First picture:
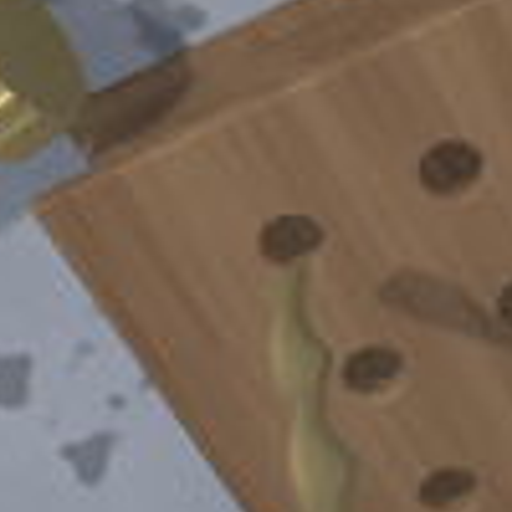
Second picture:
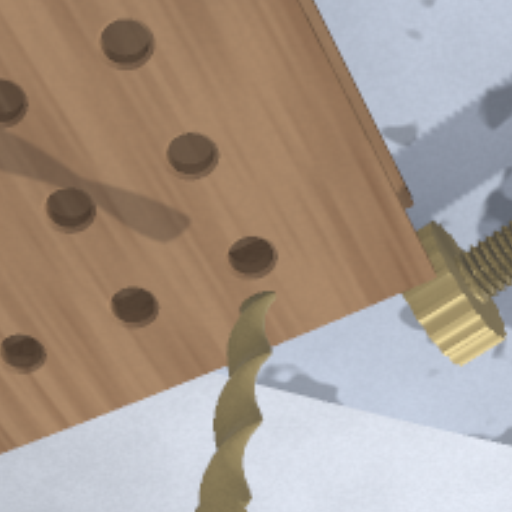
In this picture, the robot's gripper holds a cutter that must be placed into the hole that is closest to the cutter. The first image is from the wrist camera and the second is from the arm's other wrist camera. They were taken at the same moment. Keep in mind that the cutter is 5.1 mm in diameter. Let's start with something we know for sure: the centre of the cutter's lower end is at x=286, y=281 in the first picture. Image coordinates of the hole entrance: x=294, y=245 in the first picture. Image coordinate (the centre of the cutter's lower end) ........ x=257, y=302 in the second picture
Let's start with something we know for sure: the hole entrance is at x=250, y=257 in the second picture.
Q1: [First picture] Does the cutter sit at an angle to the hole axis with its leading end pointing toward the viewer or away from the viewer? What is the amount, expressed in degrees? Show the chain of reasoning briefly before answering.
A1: Leading end at x=286, y=281
20 mm back along its center line: x=317, y=438
If it were straight, that would be at x=275, y=424
The difference has a component of 13.6 px away from the viewer
At about 10.48 px/mm, that's 13.6 / 10.48 = 1.3 mm
Its back end leans asin(1.3 / 20) = 4° that way, so its leading end points toward the viewer
=> 4° toward

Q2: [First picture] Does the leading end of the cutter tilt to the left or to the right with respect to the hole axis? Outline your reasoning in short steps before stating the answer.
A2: Leading end at x=286, y=281
20 mm back along its center line: x=317, y=438
If it were straight, that would be at x=275, y=424
The difference has a component of 42.6 px to the right
At about 13.0 px/mm, that's 42.6 / 13.0 = 3.3 mm
Its back end leans asin(3.3 / 20) = 9° that way, so its leading end points to the left
=> Left

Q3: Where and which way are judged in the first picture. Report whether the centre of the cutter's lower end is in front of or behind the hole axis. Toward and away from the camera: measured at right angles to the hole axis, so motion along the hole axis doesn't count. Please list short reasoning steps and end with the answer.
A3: The first picture: leading end at x=286, y=281, hole at x=294, y=245
The second picture: leading end at x=257, y=302, hole at x=250, y=257
Let g be the gap along the axis, d the offset away from the first picture's camera, and s the offset to the right in the first picture
s ≈ -0.5 mm
In the first picture it looks 3.2 mm out along the axis: 0.53 g + 0.85 d = 3.2
In the second picture it looks 5.4 mm out along the axis: 0.57 g - 0.8 d - 0.17 s = 5.4
Solving: g = 7.8 mm, d = -1.1 mm
=> In front
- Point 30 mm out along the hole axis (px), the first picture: x=279, y=455
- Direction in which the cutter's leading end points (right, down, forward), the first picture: [-0.21, -0.50, 0.84]
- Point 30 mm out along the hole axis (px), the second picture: x=269, y=419
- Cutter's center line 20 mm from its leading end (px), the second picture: x=241, y=401
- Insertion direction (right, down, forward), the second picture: [-0.05, -0.44, 0.90]
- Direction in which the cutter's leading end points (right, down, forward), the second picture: [0.11, -0.36, 0.93]
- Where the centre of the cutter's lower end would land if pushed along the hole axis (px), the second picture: x=253, y=265
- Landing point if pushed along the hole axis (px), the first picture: x=289, y=235

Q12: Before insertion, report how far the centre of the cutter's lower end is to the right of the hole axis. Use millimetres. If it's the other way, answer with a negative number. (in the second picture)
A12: 0.2
